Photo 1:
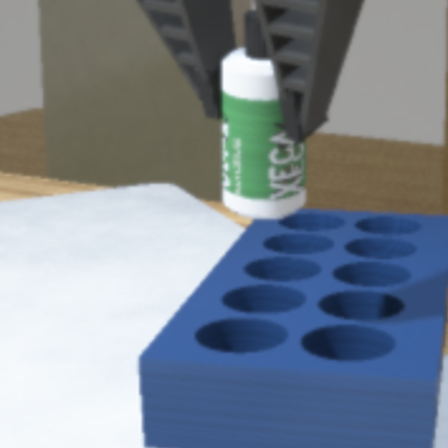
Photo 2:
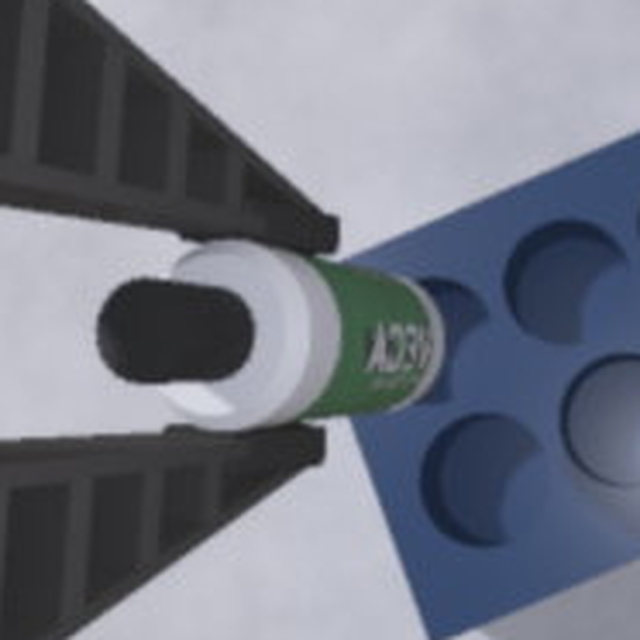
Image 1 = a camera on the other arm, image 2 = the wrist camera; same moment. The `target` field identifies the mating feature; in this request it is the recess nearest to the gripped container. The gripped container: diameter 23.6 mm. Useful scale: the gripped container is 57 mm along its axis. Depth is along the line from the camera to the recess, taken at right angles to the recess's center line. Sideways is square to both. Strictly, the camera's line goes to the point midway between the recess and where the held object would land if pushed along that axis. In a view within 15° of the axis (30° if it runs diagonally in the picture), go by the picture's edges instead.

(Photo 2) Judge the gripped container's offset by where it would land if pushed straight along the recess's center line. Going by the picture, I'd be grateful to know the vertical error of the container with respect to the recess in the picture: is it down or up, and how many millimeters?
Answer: Down, 4 mm
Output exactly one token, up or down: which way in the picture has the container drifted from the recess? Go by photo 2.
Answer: down
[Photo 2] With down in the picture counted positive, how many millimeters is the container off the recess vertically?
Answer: 4 mm
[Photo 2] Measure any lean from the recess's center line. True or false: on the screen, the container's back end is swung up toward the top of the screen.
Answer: False
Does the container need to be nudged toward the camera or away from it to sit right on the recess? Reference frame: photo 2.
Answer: Away from it
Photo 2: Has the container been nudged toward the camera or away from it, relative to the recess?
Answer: Toward it
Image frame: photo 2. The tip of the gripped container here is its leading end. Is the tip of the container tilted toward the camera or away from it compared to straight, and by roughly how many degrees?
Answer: Toward the camera, 4°
